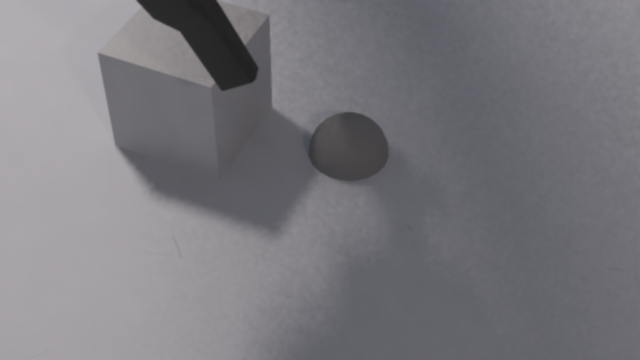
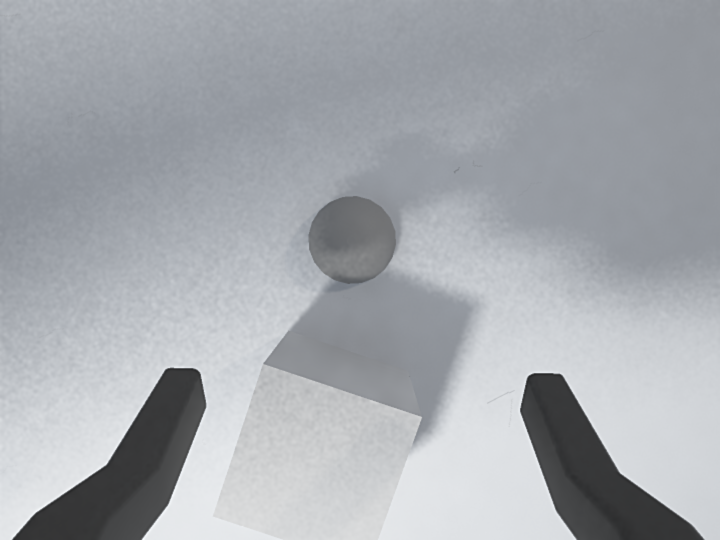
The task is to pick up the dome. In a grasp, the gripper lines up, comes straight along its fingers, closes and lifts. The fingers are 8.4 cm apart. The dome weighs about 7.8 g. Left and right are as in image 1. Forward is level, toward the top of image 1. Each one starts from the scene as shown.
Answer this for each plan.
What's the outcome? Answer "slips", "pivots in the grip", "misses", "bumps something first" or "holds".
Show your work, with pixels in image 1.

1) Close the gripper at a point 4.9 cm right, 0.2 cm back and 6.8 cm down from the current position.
Open fingertips: [365, 202] and [378, 73]
Their height above the table: 1.5 cm
Way in: clear.
The fingers overlap it by 0.7 cm from their tips.
They meet a corner or a slope.
That's too steep for friction to hold.
Answer: slips

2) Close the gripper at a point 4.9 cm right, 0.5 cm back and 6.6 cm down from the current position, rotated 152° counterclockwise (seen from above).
Open fingertips: [321, 191] and [420, 83]
Their height above the table: 1.8 cm
Way in: clear.
Between the pads: nothing. They close 0.3 cm short of it.
Answer: misses
